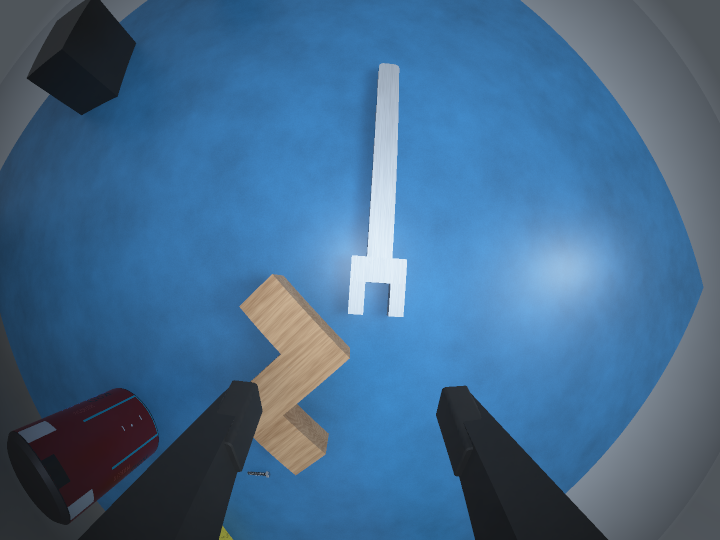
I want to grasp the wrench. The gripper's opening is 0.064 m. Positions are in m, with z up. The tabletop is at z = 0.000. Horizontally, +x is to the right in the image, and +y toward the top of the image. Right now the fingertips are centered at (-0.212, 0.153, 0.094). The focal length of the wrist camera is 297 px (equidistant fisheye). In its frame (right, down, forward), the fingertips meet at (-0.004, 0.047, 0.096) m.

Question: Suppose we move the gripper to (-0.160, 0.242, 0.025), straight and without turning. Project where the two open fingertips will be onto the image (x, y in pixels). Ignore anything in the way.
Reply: (384, 201) and (485, 209)

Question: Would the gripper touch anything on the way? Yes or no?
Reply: No

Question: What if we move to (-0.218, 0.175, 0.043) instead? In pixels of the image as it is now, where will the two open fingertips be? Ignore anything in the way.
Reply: (276, 320) and (400, 324)

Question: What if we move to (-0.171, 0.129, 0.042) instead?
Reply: (366, 404) and (478, 398)

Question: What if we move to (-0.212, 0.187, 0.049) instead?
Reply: (284, 298) and (414, 301)

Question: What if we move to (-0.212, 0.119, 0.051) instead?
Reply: (289, 426) and (411, 429)
